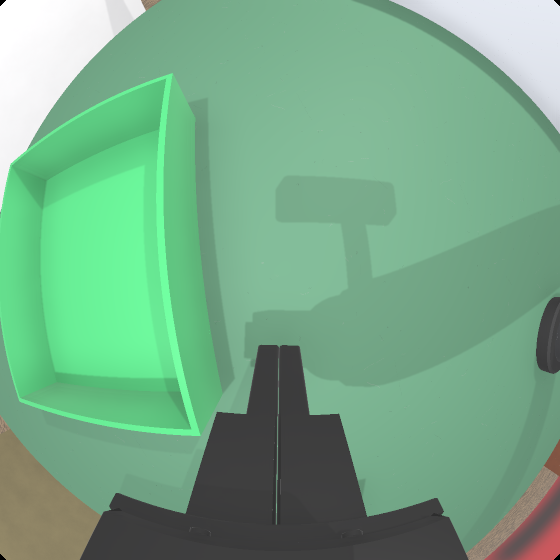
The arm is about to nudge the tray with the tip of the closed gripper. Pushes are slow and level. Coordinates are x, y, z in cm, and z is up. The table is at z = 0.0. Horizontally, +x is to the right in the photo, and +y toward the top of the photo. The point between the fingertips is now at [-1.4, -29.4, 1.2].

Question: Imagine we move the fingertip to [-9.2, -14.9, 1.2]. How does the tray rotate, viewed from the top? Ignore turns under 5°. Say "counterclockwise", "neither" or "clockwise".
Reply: counterclockwise

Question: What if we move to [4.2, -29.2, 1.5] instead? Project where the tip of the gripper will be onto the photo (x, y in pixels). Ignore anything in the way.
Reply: [370, 349]

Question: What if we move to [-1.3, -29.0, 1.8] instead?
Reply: [281, 349]
